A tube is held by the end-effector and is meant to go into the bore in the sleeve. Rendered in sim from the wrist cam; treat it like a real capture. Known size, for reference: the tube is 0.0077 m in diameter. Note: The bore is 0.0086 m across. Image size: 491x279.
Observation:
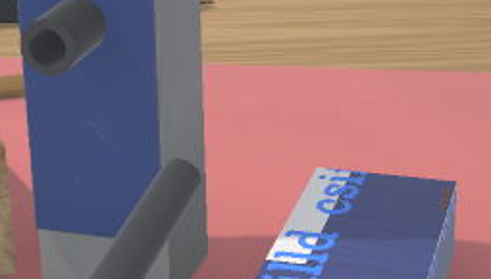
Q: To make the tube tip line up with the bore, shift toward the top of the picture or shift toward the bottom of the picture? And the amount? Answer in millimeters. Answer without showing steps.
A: 9 mm up
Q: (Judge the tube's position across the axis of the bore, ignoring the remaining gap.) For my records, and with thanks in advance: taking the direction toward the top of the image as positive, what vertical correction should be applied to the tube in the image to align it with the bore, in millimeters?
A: +9 mm
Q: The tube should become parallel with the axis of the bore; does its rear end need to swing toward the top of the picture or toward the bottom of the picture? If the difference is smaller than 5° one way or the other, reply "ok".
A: up
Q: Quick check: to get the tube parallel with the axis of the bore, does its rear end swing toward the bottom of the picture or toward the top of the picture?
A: up
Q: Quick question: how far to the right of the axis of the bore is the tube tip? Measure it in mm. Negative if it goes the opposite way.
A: 42
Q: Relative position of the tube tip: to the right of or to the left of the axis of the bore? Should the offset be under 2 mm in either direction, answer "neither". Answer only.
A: right
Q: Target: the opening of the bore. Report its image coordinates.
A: (47, 48)
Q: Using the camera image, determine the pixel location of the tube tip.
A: (181, 177)
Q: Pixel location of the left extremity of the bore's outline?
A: (28, 46)
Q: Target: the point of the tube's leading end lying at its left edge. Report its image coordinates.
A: (161, 174)
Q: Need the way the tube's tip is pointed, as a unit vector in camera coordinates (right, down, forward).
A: [0.25, -0.45, 0.86]
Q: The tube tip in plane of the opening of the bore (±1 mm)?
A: no
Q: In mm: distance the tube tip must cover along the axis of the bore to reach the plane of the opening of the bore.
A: 36 mm
